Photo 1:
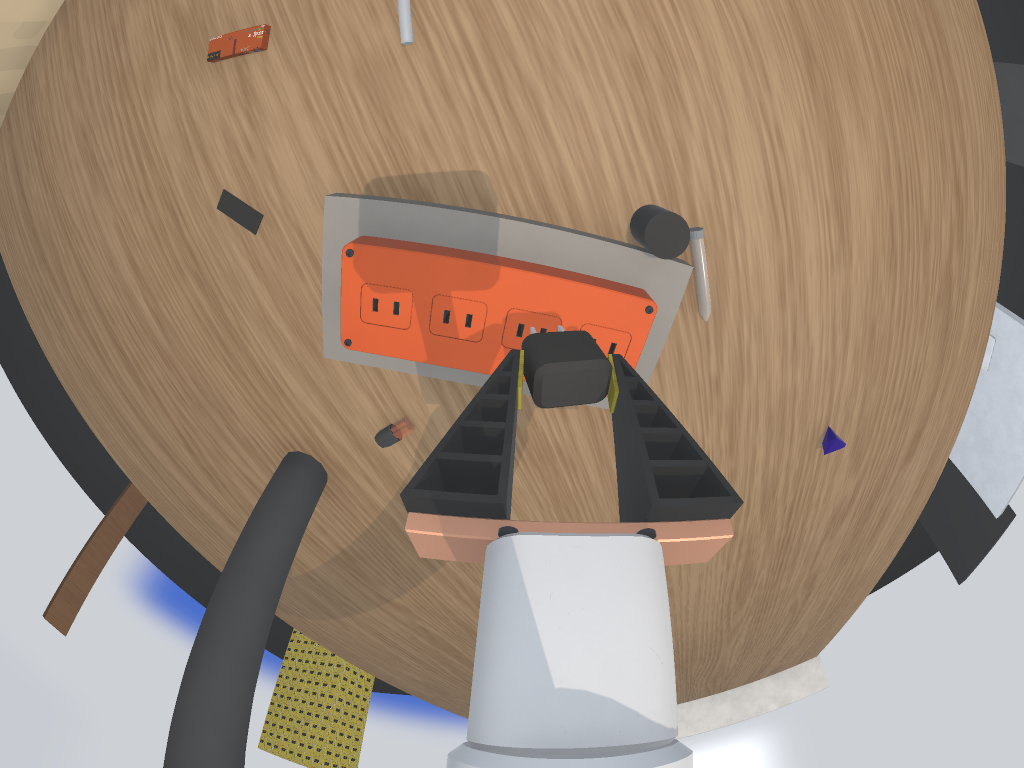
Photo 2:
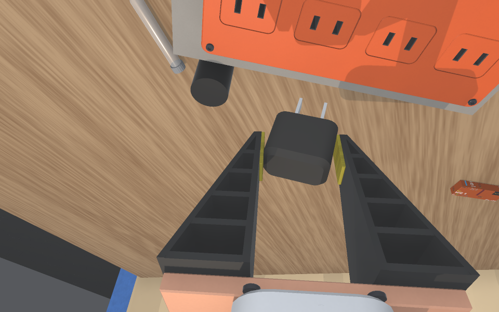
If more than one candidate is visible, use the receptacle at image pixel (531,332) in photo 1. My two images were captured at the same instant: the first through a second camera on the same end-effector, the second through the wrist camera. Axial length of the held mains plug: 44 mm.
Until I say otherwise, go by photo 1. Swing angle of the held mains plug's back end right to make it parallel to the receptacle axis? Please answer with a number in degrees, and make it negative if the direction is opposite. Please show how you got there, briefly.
Tip at x=545, y=332
30 mm back along its center line: x=564, y=367
If it were straight, that would be at x=549, y=364
The difference has a component of 14.8 px right
At about 2.59 px/mm, that's 14.8 / 2.59 = 5.7 mm
Its back end leans asin(5.7 / 30) = 11° that way, so its tip points left
=> -11
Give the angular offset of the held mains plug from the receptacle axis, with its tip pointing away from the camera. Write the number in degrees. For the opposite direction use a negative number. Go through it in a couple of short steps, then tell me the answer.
Tip at x=545, y=332
30 mm back along its center line: x=564, y=367
If it were straight, that would be at x=549, y=364
The difference has a component of 4.2 px away from the camera
At about 2.25 px/mm, that's 4.2 / 2.25 = 1.9 mm
Its back end leans asin(1.9 / 30) = 4° that way, so its tip points toward the camera
=> -4
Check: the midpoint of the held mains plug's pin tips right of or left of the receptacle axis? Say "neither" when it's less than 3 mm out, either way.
right
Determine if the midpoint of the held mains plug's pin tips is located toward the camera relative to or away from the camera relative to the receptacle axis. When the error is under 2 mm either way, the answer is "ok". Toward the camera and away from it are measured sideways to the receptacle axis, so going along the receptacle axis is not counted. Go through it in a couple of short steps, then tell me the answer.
Photo 1: tip at x=545, y=332, receptacle at x=531, y=332
Photo 2: tip at x=312, y=104, receptacle at x=326, y=25
Let g be the gap along the axis, d the offset away from photo 1's camera, and s the offset to the right in photo 1
s ≈ 7.1 mm
In photo 1 it looks 0.0 mm out along the axis: 0.42 g + 0.91 d - 0.03 s = 0.0
In photo 2 it looks 37.0 mm out along the axis: 0.53 g - 0.84 d - 0.08 s = 37.0
Solving: g = 41.2 mm, d = -18.8 mm
=> toward
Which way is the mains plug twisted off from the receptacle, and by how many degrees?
Counterclockwise, 11°
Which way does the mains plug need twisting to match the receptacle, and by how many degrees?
Clockwise, 11°
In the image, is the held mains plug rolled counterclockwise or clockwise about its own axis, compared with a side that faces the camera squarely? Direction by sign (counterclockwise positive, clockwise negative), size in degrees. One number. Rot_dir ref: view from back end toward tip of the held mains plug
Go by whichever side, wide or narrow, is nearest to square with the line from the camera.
-28
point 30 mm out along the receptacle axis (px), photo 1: x=532, y=358
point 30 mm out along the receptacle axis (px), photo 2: x=328, y=60
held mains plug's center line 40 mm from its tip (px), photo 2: x=295, y=163
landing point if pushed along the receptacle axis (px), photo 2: x=312, y=55
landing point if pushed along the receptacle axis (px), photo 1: x=541, y=300
